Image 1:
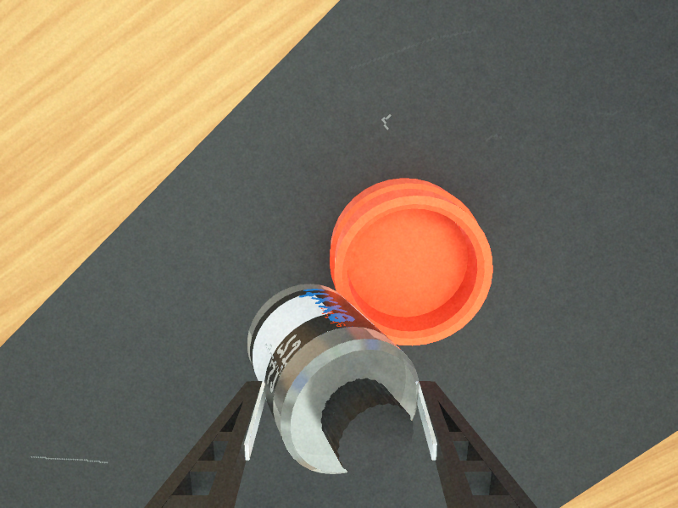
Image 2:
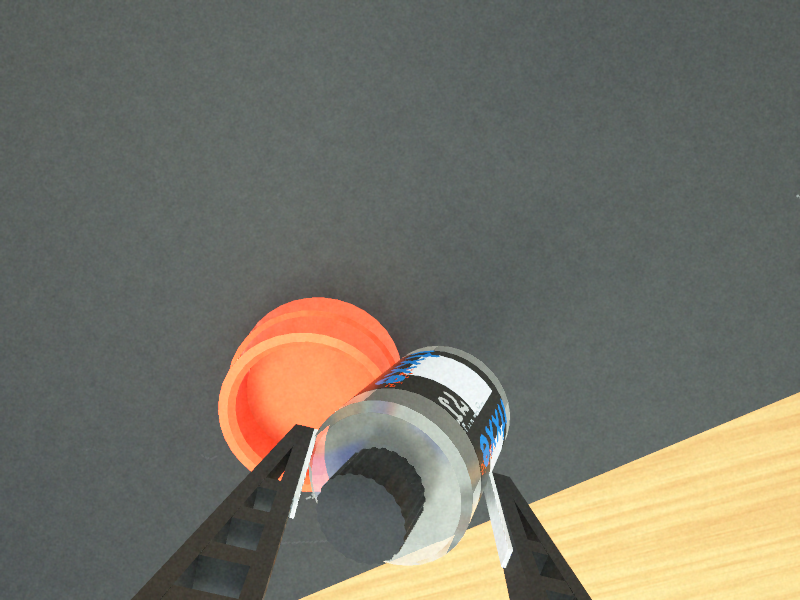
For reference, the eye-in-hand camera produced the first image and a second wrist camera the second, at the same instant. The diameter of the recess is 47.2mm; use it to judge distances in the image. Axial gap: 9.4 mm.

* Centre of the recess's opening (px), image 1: [413, 274]
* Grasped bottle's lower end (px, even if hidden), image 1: [302, 335]
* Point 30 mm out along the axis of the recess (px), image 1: [428, 307]
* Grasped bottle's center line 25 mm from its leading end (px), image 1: [325, 368]
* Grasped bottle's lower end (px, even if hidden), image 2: [445, 407]
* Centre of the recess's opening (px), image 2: [307, 416]
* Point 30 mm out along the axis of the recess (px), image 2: [288, 470]
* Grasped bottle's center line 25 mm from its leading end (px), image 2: [418, 442]
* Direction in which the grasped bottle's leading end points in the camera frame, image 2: [0.35, -0.19, 0.92]
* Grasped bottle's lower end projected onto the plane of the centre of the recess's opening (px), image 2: [443, 393]
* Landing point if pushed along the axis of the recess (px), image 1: [304, 323]
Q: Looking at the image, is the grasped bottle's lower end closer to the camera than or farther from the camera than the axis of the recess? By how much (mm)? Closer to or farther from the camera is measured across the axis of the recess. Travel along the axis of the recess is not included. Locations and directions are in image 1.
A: 15.6 mm farther
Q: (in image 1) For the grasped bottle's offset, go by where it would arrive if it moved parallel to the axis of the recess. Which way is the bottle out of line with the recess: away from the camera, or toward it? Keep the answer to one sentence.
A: It is out of line away from the camera.
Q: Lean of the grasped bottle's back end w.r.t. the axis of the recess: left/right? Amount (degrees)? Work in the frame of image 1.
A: 21° right
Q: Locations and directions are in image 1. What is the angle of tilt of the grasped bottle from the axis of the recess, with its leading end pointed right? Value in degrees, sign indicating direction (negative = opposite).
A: -21
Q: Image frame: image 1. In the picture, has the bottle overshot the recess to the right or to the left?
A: It has overshot to the left.
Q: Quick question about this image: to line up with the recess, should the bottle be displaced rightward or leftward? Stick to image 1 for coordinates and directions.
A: It should be displaced rightward.
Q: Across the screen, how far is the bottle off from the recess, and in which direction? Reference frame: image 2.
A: 42.5 mm to the right
